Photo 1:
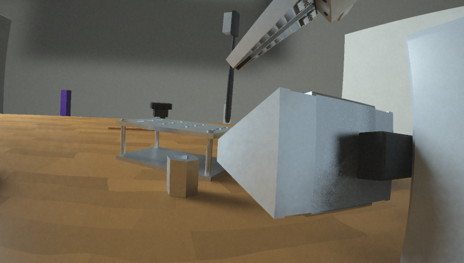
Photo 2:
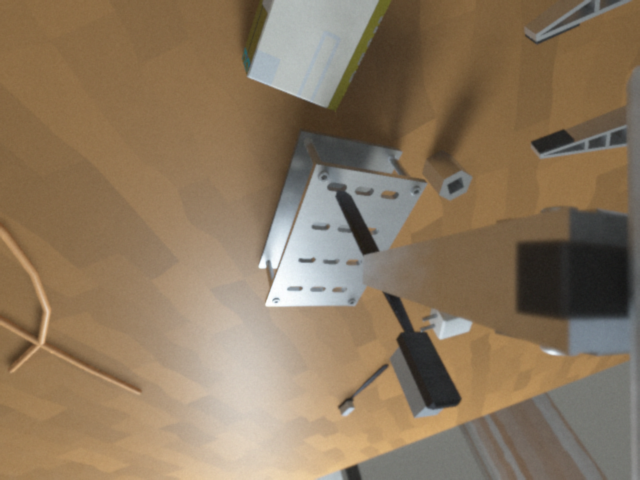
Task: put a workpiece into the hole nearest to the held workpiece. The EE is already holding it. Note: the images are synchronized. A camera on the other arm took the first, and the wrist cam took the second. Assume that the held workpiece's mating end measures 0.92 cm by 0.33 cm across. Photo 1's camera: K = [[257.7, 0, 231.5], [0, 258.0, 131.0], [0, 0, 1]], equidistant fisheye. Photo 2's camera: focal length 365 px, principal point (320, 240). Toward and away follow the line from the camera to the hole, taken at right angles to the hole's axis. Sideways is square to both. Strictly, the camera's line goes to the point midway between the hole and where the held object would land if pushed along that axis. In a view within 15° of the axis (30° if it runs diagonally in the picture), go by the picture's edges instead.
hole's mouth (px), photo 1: (226, 127)
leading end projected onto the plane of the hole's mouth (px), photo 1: (227, 127)
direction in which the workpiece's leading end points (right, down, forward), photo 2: [-0.24, -0.67, 0.70]
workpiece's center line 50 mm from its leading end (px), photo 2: (375, 261)
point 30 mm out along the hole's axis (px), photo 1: (229, 96)
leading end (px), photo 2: (341, 192)
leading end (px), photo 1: (227, 122)
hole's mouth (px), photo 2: (337, 187)
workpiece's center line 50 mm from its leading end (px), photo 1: (231, 71)
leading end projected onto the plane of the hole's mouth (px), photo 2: (338, 186)
